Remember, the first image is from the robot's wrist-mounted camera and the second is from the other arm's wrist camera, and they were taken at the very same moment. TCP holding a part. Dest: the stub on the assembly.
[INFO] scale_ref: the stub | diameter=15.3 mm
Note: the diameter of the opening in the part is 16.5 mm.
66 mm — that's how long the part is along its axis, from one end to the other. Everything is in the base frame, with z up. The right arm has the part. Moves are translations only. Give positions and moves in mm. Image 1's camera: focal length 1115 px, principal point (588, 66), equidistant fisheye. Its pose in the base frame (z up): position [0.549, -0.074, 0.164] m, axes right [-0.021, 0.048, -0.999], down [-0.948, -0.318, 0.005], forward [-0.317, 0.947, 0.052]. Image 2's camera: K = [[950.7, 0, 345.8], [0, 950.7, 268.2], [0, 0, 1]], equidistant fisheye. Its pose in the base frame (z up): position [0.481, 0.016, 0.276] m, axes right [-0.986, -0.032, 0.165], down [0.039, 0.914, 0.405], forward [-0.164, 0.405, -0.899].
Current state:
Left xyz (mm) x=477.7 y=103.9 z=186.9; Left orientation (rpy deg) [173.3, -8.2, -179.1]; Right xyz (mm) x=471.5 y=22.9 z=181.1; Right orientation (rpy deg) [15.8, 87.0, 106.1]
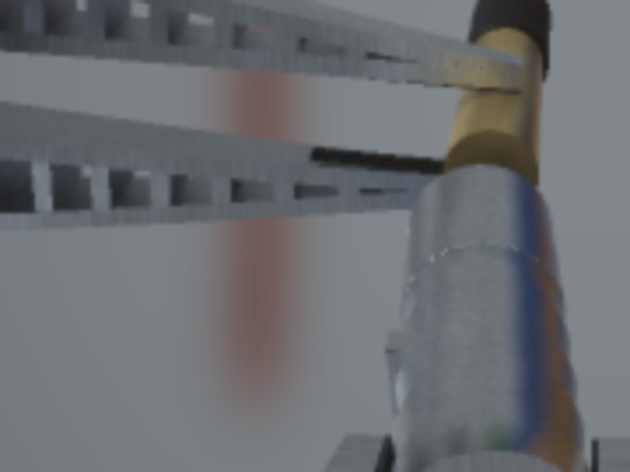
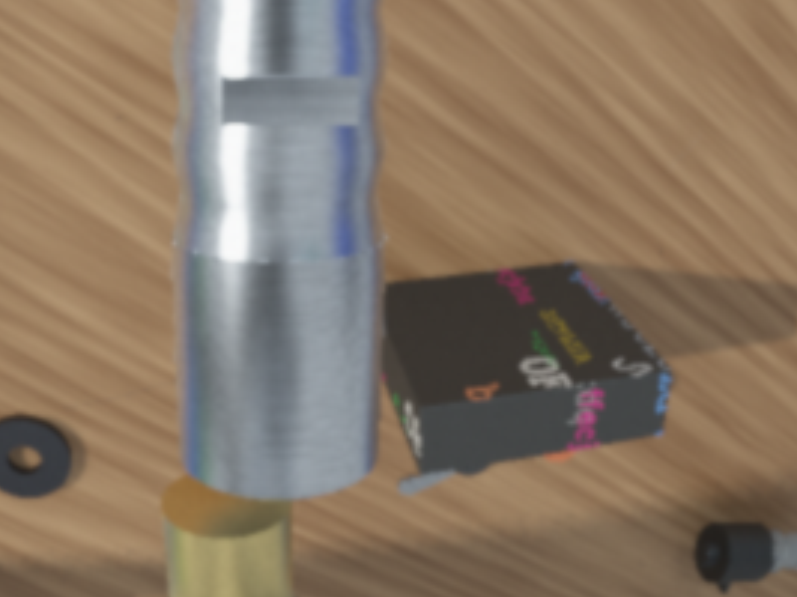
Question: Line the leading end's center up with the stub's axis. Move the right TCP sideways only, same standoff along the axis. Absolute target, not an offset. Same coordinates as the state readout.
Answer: x=477.6 y=23.0 z=179.6
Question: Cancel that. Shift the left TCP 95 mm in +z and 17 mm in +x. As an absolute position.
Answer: x=494.7 y=103.9 z=281.9
